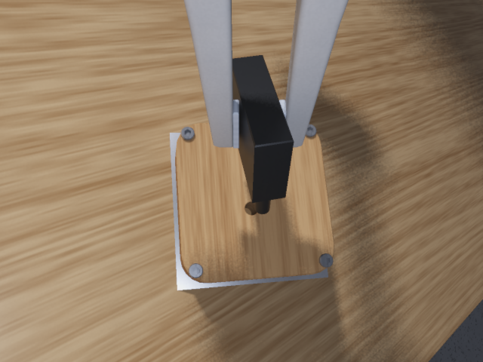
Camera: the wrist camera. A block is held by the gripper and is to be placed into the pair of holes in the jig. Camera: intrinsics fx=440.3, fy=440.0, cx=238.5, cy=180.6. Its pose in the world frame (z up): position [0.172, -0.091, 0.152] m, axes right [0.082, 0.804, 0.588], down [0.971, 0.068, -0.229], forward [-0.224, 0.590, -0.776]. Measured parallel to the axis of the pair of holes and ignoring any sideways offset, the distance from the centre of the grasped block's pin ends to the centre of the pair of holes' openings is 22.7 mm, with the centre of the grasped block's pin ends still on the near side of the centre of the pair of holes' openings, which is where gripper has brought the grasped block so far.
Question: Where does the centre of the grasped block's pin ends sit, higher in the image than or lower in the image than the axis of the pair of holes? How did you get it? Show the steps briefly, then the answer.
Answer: Leading end at (254, 181), pair of holes at (249, 179)
Gap along the axis ≈ 22.7 mm
Pushed straight in, it lands at (244, 193)
Its miss has a component of 13.8 px down in the image
Scale that way ≈ 2.17 px/mm
Offset = 13.8 / 2.17 = 6.4 mm
Answer: lower
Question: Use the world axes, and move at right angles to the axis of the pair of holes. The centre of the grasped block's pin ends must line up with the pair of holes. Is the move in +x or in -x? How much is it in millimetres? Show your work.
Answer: Move right ≈ 2.0 mm, along [0.08, 0.89, 0.45]
Move down in the image ≈ -6.4 mm, along [1.00, -0.07, -0.04]
x: 2.0 × 0.08 + -6.4 × 1.0 = -6.2 mm
Answer: -x, 6.2 mm
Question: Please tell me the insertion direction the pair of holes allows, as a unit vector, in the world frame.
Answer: [0.00, 0.45, -0.89]
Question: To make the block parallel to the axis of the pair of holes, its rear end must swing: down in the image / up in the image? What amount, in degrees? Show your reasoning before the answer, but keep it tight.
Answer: Leading end at (254, 181)
30 mm back along its center line: (257, 129)
If it were straight, that would be at (272, 160)
The difference has a component of 32.9 px up in the image
At about 2.81 px/mm, that's 32.9 / 2.81 = 11.7 mm
Its rear end leans asin(11.7 / 30) = 23° that way, so its leading end points down in the image
Answer: down, 23°
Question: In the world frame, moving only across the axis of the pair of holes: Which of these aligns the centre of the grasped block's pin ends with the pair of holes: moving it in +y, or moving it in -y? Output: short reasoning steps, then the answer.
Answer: Move right ≈ 2.0 mm, along [0.08, 0.89, 0.45]
Move down in the image ≈ -6.4 mm, along [1.00, -0.07, -0.04]
y: 2.0 × 0.89 + -6.4 × -0.07 = 2.2 mm
Answer: +y
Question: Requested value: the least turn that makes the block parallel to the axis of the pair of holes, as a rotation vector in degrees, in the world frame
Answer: [-7, 21, 11]
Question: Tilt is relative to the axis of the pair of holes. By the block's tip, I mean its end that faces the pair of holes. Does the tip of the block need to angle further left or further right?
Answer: Further left
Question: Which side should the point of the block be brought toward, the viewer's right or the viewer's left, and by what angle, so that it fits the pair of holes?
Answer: The viewer's left, 9°
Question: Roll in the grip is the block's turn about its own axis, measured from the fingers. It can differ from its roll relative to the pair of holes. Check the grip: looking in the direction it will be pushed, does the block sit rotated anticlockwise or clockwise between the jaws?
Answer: It sits rotated anticlockwise between the jaws.
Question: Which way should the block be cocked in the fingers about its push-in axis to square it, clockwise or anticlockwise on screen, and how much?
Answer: clockwise, 11°
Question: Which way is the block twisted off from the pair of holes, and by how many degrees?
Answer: Counterclockwise, 4°
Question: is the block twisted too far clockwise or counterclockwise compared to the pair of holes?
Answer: counterclockwise
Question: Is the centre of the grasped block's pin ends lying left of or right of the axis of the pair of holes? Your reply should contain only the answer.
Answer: left
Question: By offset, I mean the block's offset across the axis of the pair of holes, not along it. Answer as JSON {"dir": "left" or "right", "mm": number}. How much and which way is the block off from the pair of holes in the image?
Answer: {"dir": "left", "mm": 2.0}
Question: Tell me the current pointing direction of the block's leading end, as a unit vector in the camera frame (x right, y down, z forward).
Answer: [0.00, 0.60, 0.80]
